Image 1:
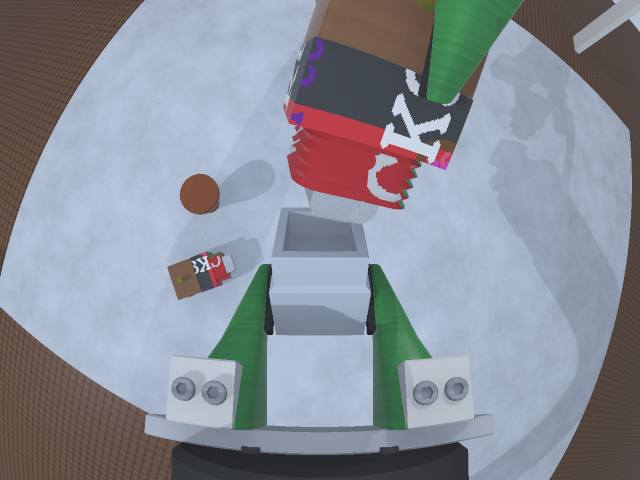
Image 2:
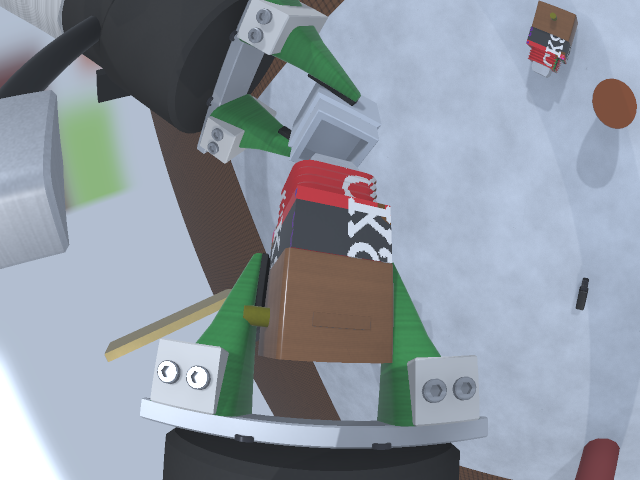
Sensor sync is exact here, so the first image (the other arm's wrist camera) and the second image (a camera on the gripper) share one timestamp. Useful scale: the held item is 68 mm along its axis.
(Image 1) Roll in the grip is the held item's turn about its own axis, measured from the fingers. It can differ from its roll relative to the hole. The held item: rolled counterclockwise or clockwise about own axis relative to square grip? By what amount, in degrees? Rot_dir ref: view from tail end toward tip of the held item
Clockwise, 18 degrees
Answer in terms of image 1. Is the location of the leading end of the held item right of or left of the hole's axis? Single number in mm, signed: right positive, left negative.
3.5
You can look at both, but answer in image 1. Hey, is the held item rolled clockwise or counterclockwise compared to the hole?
Counterclockwise
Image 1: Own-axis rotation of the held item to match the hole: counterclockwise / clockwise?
Clockwise
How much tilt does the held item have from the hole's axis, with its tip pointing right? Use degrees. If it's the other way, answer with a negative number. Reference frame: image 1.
-16
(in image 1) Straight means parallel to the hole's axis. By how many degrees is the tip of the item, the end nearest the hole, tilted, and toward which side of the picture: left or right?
16° to the left
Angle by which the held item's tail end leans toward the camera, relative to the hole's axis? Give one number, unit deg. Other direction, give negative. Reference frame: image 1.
-9
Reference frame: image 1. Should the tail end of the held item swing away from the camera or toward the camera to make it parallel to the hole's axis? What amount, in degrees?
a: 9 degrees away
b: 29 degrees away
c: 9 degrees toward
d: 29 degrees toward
c
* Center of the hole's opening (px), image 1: [319, 229]
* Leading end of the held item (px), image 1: [332, 208]
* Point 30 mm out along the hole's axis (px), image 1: [319, 129]
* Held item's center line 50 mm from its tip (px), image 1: [392, 31]
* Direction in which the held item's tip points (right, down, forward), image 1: [-0.28, 0.84, 0.46]
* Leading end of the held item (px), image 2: [327, 167]
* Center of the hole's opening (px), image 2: [332, 150]
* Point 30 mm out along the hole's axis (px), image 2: [330, 203]
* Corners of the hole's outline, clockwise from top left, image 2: [321, 119], [368, 142], [342, 177], [298, 158]
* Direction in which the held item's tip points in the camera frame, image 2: [0.05, -0.93, 0.36]
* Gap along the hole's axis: 7.4 mm
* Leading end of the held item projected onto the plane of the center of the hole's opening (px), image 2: [328, 156]
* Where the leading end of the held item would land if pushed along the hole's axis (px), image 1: [332, 229]
